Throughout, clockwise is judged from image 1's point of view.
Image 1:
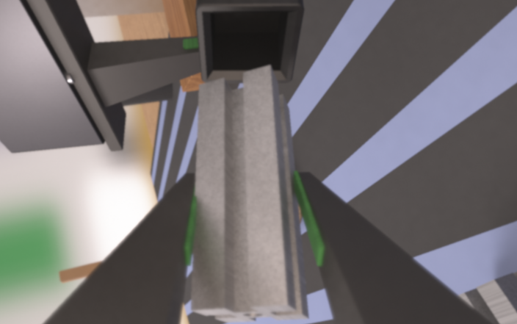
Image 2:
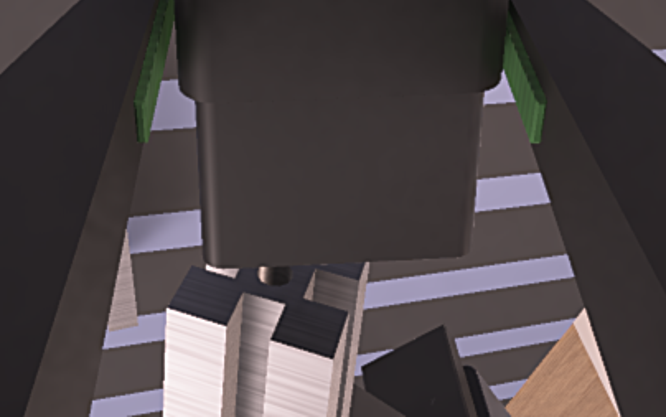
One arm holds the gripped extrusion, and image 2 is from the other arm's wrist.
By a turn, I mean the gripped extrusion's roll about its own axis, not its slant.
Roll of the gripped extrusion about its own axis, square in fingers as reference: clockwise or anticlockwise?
Anticlockwise
